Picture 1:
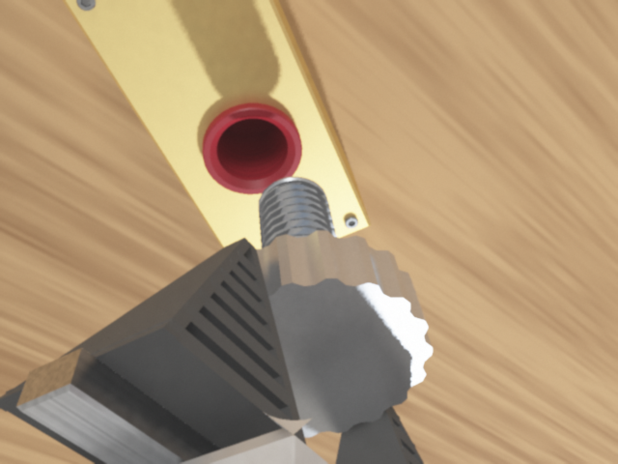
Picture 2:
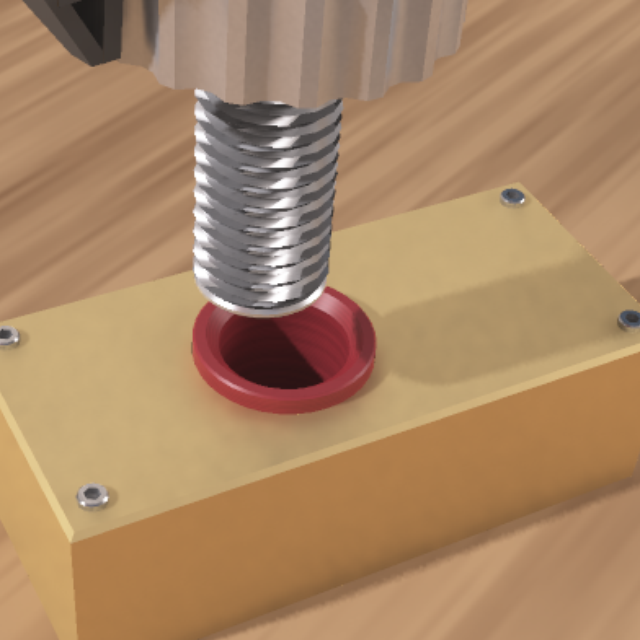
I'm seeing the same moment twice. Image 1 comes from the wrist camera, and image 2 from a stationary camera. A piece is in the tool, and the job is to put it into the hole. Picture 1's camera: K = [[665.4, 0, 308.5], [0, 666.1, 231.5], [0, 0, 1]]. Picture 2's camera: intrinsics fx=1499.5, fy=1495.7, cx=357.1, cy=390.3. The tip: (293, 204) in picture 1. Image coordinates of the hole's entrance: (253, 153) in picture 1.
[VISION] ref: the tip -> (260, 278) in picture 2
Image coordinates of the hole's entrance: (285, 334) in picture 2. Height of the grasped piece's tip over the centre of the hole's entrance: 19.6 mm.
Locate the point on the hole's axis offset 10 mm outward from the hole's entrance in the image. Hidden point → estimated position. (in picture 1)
(255, 172)
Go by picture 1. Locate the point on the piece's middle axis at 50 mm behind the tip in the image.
(313, 337)
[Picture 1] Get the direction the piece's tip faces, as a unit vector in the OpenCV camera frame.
[-0.11, -0.60, 0.79]
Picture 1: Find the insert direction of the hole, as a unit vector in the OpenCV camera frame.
[-0.14, -0.60, 0.79]
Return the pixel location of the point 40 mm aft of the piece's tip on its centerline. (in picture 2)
(273, 30)
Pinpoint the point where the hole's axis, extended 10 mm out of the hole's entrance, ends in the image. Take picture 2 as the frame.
(288, 286)
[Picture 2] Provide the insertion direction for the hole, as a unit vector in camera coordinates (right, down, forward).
[-0.09, 0.72, 0.69]
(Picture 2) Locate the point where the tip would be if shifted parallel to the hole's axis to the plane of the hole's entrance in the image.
(255, 376)
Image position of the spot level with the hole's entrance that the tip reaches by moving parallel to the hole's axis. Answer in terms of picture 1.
(285, 167)
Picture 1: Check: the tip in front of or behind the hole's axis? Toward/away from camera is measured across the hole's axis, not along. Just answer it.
Behind
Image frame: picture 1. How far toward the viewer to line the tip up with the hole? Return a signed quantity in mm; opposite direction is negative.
6
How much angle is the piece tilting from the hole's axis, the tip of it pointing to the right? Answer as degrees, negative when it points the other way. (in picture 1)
2
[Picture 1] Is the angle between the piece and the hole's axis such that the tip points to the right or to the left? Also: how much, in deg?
Right, 2 deg
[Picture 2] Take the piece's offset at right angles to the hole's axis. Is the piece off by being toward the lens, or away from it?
Toward the lens, 10 mm.
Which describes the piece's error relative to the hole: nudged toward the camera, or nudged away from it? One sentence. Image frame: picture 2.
It's nudged toward the camera.
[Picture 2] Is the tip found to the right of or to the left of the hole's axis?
Left
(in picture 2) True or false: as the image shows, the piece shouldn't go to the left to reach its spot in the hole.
True
